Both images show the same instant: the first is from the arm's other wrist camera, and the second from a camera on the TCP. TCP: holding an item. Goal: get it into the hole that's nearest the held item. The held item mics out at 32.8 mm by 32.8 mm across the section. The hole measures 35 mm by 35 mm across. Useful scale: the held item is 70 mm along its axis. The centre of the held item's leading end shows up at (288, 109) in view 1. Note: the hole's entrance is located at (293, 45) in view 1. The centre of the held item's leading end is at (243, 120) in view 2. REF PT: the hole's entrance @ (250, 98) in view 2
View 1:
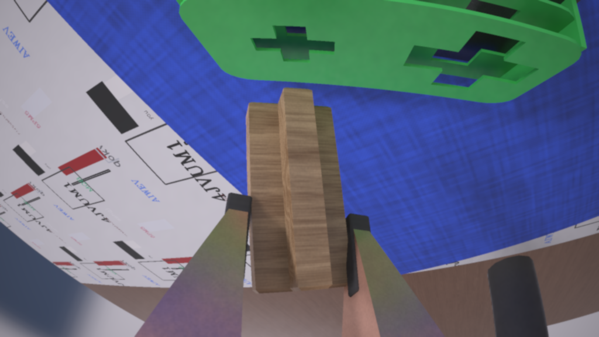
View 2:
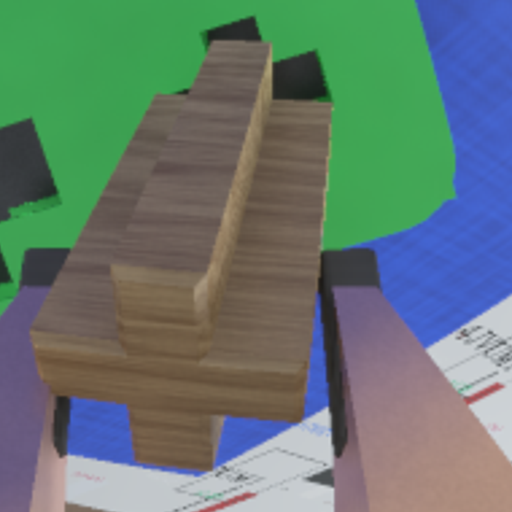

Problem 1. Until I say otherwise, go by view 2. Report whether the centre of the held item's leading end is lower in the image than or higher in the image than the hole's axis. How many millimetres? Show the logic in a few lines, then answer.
Leading end at (243, 120), hole at (250, 98)
Gap along the axis ≈ 28.3 mm
Pushed straight in, it lands at (246, 100)
Its miss has a component of 1.3 px down in the image
Scale that way ≈ 4.46 px/mm
Offset = 1.3 / 4.46 = 0.3 mm
So: 0.3 mm lower
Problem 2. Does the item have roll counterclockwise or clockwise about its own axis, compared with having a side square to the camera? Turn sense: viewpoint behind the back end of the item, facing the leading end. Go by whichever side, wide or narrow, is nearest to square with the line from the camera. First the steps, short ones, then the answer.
Across its leading end, its midline runs from (164, 116) to (325, 125)
Square to the camera, that would run from (166, 97) to (321, 143)
So it's rolled about 15° counterclockwise
So: counterclockwise
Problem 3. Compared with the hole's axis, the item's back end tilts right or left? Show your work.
Leading end at (243, 120)
50 mm back along its center line: (195, 283)
If it were straight, that would be at (235, 183)
The difference has a component of 40.7 px left
At about 7.6 px/mm, that's 40.7 / 7.6 = 5.4 mm
Its back end leans asin(5.4 / 50) = 6° that way, so its leading end points right
So: left
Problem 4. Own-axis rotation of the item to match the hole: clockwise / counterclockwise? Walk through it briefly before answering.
Across its leading end, its midline runs from (164, 116) to (325, 125)
Matched to the hole, that would run from (169, 138) to (321, 101)
So it's rolled about 18° clockwise
So: counterclockwise
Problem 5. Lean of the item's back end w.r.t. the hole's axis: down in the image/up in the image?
down
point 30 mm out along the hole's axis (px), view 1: (285, 113)
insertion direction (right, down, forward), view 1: [0.10, -0.99, 0.09]
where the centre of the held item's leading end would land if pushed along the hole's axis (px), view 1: (295, 46)
